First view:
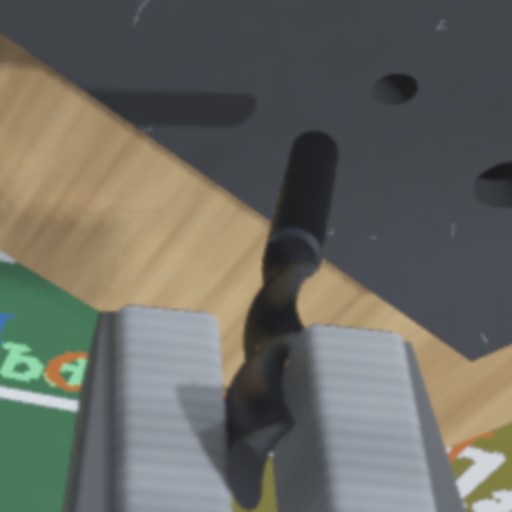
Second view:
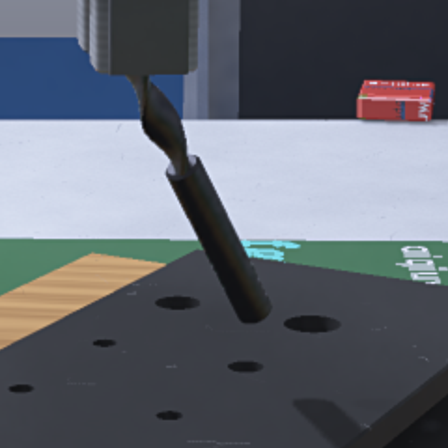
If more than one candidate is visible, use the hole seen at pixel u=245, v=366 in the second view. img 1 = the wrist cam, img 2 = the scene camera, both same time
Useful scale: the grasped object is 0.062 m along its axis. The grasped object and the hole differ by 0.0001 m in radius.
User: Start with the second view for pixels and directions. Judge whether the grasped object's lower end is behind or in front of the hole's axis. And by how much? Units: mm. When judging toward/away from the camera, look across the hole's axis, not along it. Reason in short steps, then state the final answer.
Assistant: The second view: leading end at (256, 313), hole at (245, 366)
The first view: leading end at (315, 151), hole at (394, 89)
Let g be the gap along the axis, d the offset away from the second view's camera, and s the offset to the right in the second view
s ≈ 1.4 mm
In the second view it looks 7.5 mm out along the axis: 0.95 g + 0.32 d = 7.5
In the first view it looks -9.6 mm across the axis (right is positive): 0.8 d - 0.6 s = -9.6
Solving: g = 11.6 mm, d = -11.0 mm
=> 11.0 mm in front

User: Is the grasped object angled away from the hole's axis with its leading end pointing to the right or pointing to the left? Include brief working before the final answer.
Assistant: Leading end at (256, 313)
30 mm back along its center line: (175, 151)
If it were straight, that would be at (259, 102)
The difference has a component of 82.6 px to the left
At about 7.48 px/mm, that's 82.6 / 7.48 = 11.0 mm
Its back end leans asin(11.0 / 30) = 22° that way, so its leading end points to the right
=> right

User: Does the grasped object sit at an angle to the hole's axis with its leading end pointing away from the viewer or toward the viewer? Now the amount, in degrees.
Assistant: 23° away
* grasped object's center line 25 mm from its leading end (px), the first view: (295, 244)
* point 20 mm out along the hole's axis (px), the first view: (425, 228)
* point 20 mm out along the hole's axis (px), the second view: (247, 235)
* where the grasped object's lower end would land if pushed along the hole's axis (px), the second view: (255, 391)
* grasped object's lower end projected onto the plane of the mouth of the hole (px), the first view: (303, 75)
